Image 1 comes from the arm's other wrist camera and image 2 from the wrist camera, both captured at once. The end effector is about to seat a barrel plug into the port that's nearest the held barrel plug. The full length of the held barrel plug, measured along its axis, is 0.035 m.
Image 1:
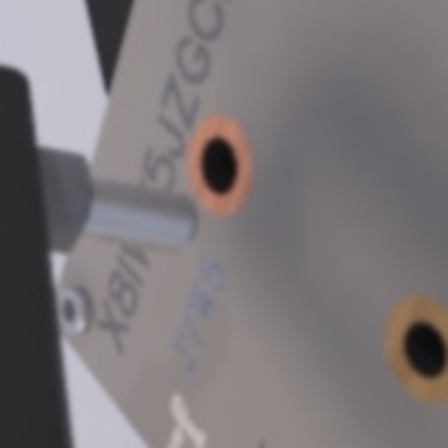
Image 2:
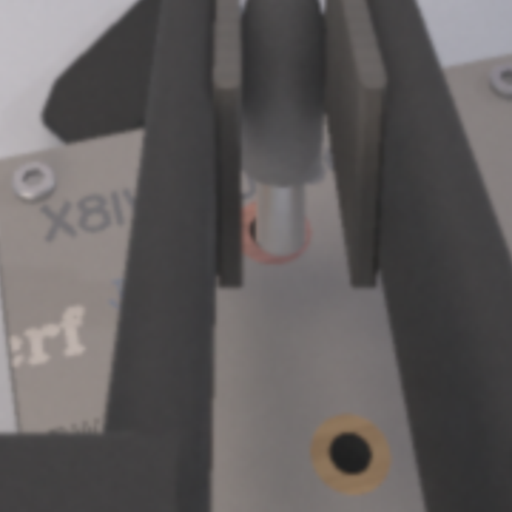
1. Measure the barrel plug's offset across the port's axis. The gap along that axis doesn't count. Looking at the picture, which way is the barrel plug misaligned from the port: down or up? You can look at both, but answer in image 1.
Down

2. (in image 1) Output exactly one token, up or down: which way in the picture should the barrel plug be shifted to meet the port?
up

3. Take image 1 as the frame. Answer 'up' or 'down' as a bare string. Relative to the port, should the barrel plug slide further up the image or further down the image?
up

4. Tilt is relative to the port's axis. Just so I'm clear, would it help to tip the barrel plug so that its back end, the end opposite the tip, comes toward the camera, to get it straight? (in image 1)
Yes

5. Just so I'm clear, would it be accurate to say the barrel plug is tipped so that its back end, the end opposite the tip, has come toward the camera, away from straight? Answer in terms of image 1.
No

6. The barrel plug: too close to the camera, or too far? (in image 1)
Too close

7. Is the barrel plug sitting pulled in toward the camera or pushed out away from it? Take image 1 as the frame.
Pulled in toward the camera, 5.1 mm.

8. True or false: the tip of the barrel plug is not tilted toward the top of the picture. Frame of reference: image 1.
True
